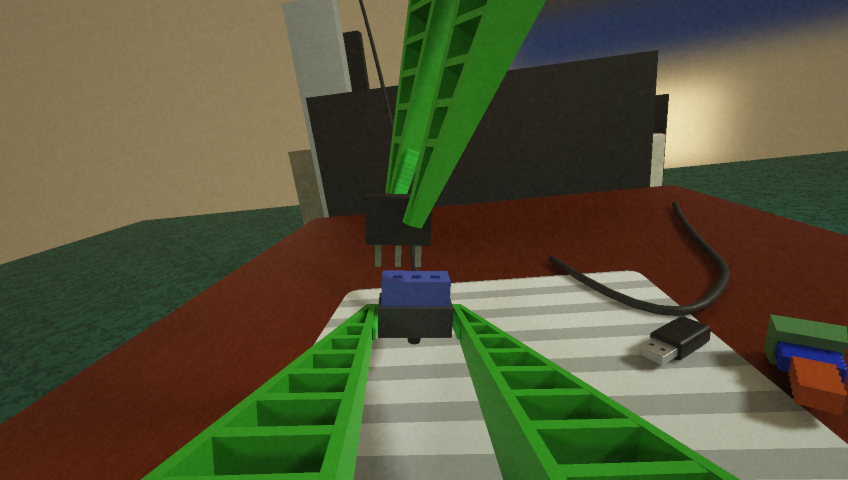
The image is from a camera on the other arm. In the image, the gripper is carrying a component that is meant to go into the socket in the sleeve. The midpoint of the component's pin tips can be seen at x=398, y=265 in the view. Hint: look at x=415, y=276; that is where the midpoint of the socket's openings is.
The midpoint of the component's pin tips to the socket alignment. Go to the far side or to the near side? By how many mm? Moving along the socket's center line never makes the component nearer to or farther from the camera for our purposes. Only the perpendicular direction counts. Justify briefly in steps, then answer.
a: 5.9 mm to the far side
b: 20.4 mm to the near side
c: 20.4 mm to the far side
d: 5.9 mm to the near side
Leading end at x=398, y=265, socket at x=415, y=276
Gap along the axis ≈ 6.8 mm
Pushed straight in, it lands at x=397, y=281
Its miss has a component of 5.4 px to the near side
Scale that way ≈ 0.92 px/mm
Offset = 5.4 / 0.92 = 5.9 mm
=> a
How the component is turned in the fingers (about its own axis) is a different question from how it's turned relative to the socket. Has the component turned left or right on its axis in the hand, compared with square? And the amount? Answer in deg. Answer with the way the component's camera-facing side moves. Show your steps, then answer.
Across its leading end, its midline runs from x=375, y=265 to x=420, y=266
Square in the fingers, that would run from x=376, y=269 to x=418, y=262
So it's rolled about 26° left
=> left, 26°
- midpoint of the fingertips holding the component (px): x=400, y=219
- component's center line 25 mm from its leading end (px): x=398, y=205
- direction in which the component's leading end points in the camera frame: [-0.03, 0.96, 0.28]
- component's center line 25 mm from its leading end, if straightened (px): x=398, y=205
